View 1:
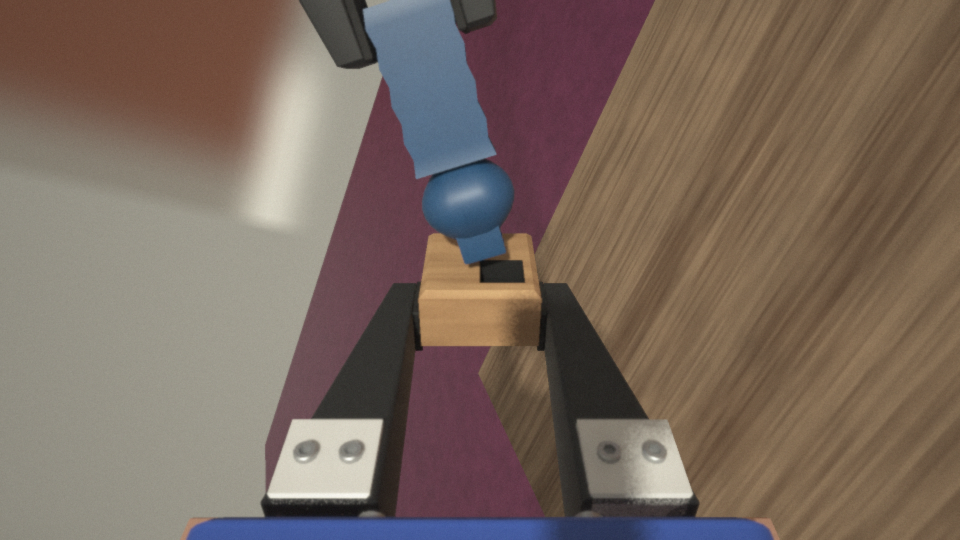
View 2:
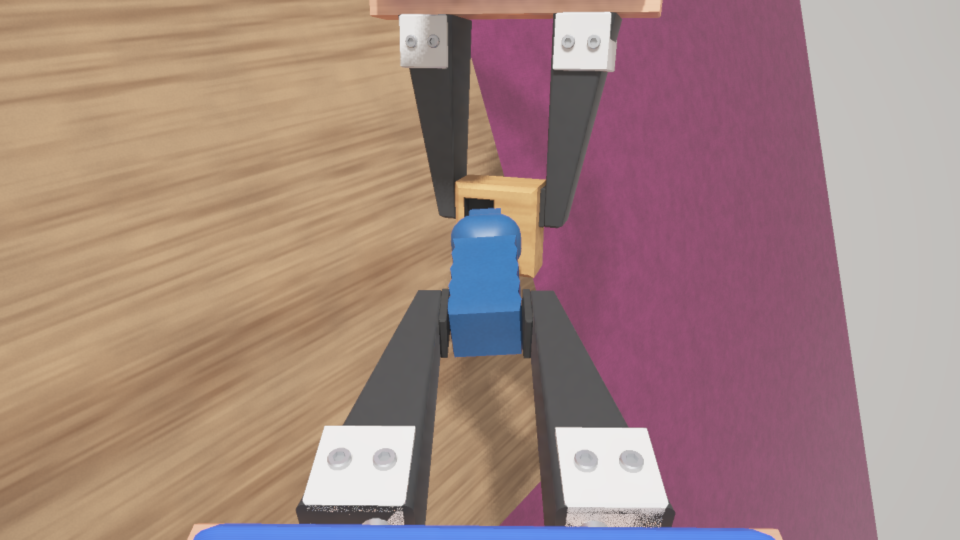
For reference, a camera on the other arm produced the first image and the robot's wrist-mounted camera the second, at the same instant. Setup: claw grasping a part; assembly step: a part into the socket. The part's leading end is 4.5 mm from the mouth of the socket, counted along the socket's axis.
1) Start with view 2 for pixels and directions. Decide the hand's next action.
Tilt the part's back end 16.8° left and 12.6° up in the image, pivoting on its tip. Roll it 2.6° clockwise, as seen from its back end. Shift the part 4 mm left and 1 mm up in the image. Then push it straight in.
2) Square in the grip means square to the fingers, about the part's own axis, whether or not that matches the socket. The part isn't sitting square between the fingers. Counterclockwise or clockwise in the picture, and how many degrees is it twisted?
Counterclockwise, 4.2°
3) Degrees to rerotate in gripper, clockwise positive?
+4.2°
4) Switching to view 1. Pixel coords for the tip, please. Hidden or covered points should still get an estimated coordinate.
(485, 253)
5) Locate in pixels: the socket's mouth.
(501, 270)
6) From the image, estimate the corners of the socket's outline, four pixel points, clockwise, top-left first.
(479, 259), (522, 259), (525, 282), (479, 282)
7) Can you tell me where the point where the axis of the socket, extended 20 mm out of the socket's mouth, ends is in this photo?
(503, 199)
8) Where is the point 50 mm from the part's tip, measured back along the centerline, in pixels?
(423, 54)
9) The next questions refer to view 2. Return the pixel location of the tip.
(486, 221)
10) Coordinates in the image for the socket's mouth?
(478, 214)
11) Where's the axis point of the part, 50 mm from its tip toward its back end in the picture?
(486, 307)
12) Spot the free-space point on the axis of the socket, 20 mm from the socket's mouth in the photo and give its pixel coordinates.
(460, 229)
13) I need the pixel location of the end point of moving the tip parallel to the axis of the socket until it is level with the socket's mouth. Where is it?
(490, 218)
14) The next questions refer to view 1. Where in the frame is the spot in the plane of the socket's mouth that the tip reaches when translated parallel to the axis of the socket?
(485, 268)
